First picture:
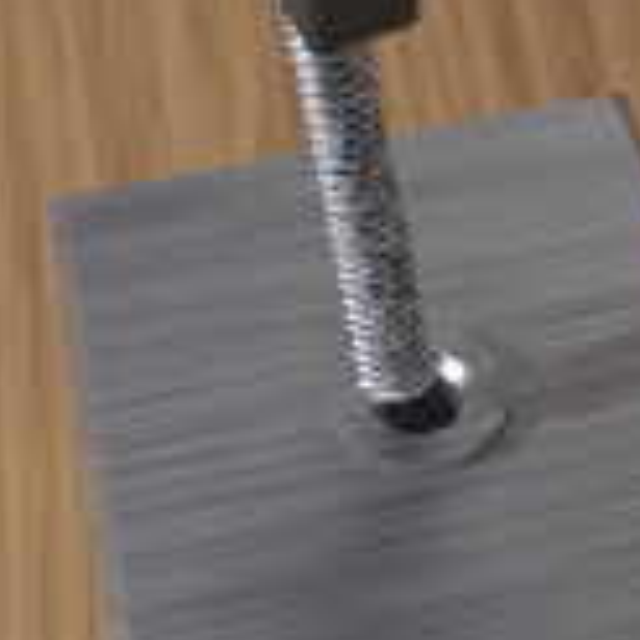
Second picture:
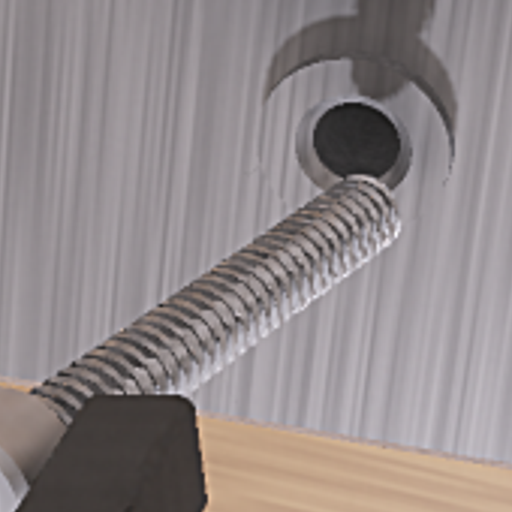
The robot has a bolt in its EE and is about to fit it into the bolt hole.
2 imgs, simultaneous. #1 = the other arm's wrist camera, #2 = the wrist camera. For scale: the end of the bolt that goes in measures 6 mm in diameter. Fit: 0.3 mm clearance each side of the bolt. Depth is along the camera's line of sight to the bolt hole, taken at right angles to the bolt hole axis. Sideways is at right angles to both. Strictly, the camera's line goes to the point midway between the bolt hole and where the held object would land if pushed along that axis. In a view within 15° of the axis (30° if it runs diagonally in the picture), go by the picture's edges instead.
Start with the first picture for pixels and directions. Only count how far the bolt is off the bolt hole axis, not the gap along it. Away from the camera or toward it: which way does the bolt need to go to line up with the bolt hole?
away

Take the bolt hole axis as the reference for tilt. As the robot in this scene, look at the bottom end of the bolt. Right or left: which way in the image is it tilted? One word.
right

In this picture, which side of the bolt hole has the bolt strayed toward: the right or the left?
It has strayed toward the left.

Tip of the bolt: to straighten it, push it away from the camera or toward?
Away
